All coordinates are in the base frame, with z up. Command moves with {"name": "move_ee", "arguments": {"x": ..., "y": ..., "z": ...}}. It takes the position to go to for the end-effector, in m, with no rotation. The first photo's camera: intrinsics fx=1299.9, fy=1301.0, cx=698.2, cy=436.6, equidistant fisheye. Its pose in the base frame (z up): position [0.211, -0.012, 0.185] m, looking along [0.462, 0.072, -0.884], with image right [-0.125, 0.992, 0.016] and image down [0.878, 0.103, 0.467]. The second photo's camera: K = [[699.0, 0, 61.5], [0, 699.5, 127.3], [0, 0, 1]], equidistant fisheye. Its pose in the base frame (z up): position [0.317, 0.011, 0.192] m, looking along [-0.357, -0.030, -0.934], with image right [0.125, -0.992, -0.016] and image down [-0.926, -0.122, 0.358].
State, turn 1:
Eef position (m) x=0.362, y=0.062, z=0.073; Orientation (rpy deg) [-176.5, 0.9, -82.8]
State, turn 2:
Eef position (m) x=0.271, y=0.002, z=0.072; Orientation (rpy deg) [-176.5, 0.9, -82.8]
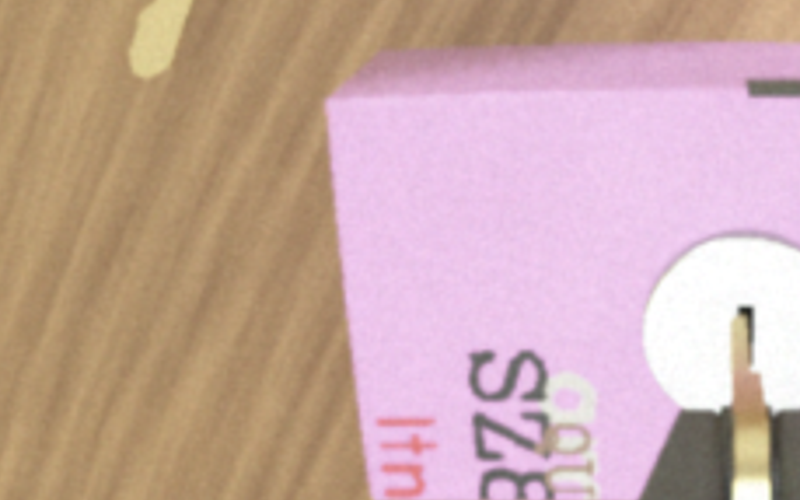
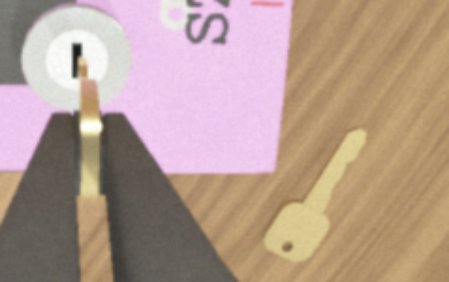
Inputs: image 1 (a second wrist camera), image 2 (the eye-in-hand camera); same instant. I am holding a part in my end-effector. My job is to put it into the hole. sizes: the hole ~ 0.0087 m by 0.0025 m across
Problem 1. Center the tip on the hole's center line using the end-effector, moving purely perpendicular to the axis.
{"name": "move_ee", "arguments": {"x": 0.271, "y": 0.003, "z": 0.072}}

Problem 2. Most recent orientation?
[-176.5, 0.9, -82.8]
